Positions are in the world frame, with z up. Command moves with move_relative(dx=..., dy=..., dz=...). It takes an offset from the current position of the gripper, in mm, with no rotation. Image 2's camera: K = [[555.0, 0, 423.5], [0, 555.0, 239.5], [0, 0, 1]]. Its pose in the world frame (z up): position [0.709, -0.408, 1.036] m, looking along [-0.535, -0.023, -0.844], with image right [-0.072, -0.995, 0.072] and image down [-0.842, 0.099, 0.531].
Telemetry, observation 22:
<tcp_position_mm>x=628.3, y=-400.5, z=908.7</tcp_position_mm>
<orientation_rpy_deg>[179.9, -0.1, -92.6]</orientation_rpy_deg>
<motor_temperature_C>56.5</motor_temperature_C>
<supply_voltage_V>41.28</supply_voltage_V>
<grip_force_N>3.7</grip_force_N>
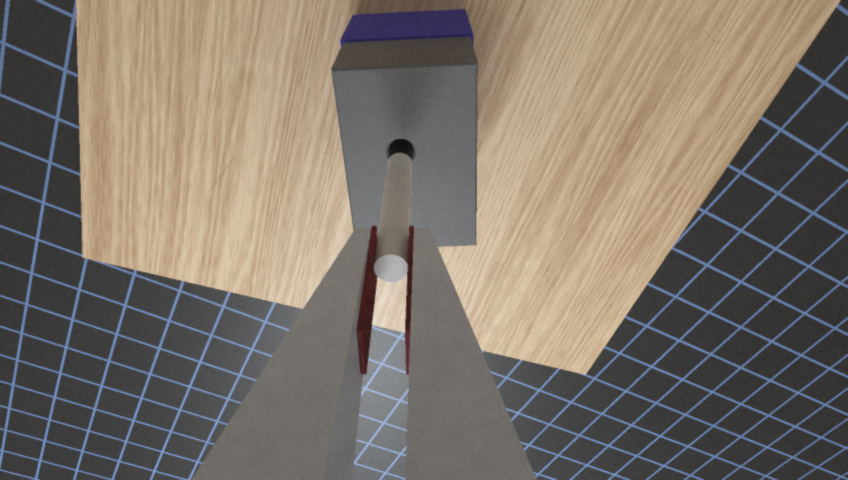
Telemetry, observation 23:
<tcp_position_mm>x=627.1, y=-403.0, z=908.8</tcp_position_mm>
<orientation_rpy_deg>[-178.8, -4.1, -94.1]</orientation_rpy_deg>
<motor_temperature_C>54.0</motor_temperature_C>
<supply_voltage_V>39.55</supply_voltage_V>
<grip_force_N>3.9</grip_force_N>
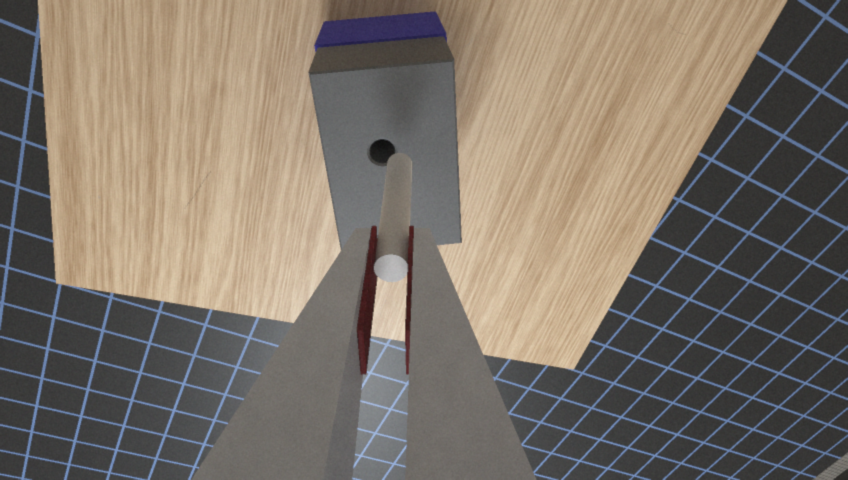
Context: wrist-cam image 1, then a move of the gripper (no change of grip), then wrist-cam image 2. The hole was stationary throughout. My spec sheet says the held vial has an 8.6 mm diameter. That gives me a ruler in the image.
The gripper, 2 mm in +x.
move_relative(dx=2.0, dy=0.0, dz=0.0)
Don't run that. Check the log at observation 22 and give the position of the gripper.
x=628.3, y=-400.5, z=908.7
